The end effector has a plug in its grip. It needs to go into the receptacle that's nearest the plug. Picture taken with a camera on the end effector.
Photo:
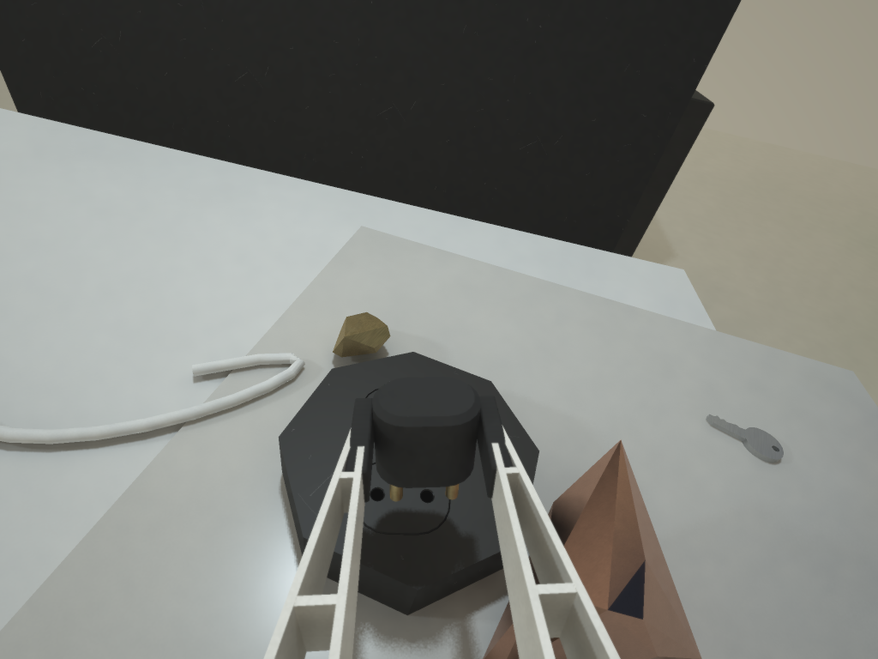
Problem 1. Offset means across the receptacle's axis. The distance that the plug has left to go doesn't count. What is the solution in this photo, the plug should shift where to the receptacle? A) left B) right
A
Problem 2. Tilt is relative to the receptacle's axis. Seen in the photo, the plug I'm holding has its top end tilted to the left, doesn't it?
Yes
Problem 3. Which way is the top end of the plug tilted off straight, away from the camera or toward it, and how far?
Away from the camera, 7 degrees
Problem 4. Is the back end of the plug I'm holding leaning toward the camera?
No.
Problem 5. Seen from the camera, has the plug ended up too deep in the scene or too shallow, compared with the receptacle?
Too shallow
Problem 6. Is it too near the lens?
Yes
